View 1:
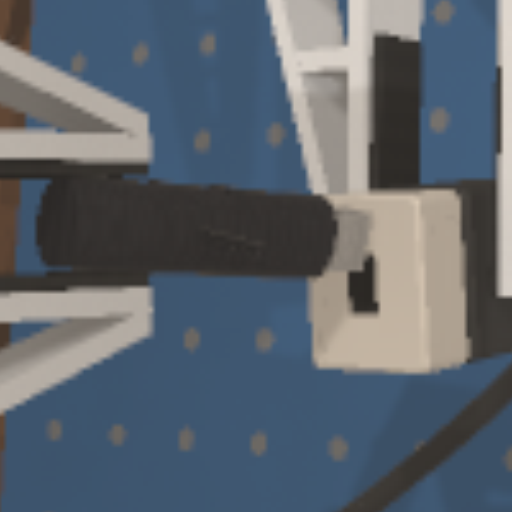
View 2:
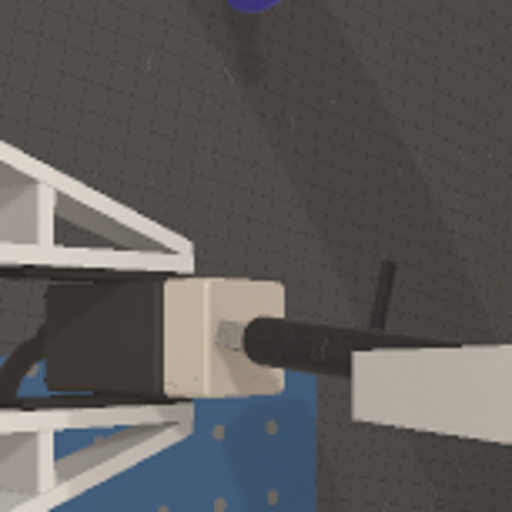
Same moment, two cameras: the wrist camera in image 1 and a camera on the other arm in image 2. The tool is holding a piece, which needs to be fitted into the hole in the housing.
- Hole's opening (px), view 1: (362, 284)
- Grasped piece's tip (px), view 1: (357, 239)
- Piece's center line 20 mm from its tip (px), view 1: (184, 229)
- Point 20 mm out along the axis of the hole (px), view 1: (208, 310)
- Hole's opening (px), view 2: (248, 337)
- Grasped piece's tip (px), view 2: (231, 336)
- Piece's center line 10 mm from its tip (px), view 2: (297, 345)
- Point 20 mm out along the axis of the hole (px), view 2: (397, 337)
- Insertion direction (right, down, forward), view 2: [-0.80, 0.00, 0.60]
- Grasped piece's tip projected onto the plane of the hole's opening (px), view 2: (227, 336)
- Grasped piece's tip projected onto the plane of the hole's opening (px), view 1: (361, 239)

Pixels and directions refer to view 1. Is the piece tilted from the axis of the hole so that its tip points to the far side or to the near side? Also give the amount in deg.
5 degrees to the near side

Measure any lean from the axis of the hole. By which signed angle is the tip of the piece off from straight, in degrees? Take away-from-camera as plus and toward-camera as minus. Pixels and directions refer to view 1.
-5°

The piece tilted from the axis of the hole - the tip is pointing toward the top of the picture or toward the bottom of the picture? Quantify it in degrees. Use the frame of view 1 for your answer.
8 degrees down

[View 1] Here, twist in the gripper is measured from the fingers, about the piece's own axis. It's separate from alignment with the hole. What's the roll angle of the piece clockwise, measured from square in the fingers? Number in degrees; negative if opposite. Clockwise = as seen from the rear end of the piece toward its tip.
+11

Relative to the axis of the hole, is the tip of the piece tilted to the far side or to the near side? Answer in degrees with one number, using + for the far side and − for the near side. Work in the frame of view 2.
+8
